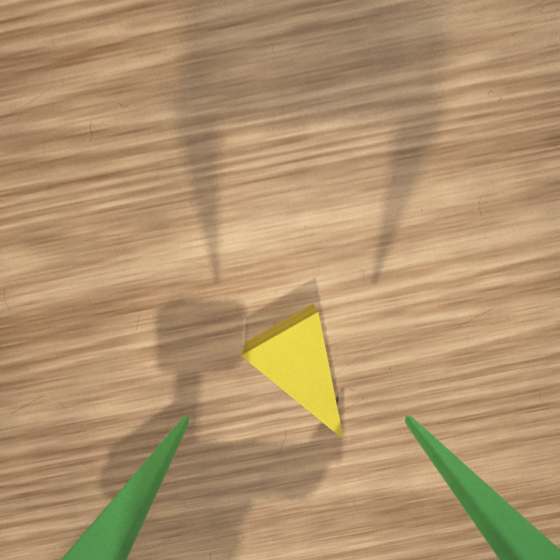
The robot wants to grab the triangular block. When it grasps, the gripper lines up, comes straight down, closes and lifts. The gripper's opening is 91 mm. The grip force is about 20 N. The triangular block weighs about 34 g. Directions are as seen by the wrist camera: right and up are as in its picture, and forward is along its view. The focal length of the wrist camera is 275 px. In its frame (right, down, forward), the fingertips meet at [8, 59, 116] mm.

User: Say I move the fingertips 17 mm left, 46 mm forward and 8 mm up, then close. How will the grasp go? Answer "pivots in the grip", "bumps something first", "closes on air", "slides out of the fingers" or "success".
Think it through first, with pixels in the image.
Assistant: Open fingertips: [185, 365] and [340, 365]
Their height above the table: 14 mm
Way in: clear.
The fingers overlap it by 7 mm from their tips.
Width at the pads: 41 mm
Once gripped, the pads press on it about 20° from head-on.
Weight: about 34 g
Center of mass: [300, 362], 4 mm horizontally from the middle of where it's gripped
The pads can hold that.
Answer: success

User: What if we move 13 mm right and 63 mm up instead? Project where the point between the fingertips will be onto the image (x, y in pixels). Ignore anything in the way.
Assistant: [329, 269]

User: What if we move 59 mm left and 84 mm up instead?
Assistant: [157, 218]

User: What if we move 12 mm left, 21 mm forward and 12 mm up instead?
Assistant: [271, 374]
